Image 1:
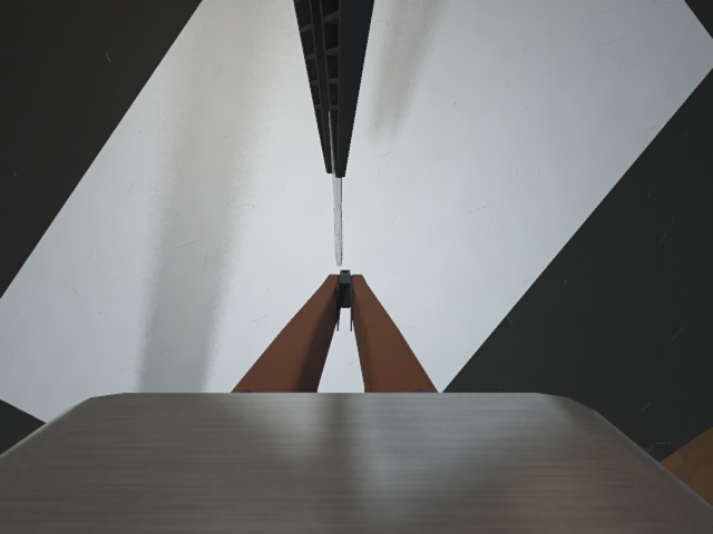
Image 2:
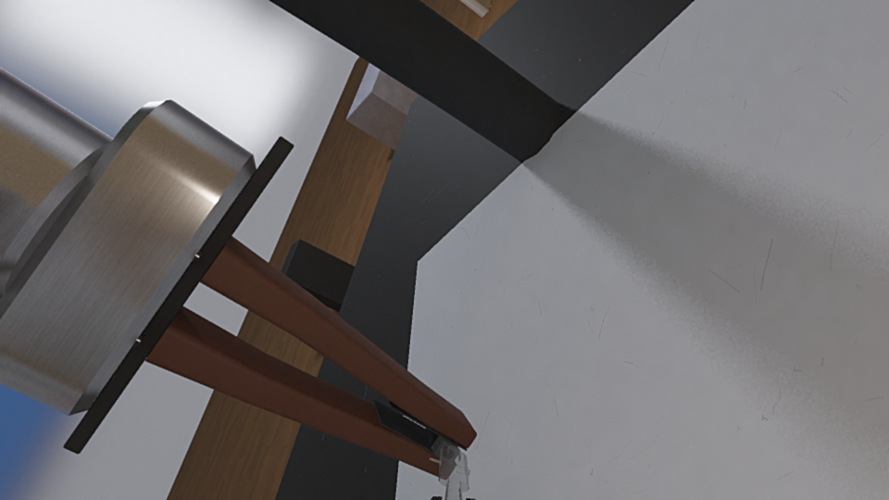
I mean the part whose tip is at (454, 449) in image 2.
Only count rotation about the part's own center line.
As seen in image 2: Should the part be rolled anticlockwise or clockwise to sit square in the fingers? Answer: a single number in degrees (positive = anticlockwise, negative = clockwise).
16

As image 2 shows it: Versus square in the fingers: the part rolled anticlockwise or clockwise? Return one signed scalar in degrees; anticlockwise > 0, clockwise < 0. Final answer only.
-16
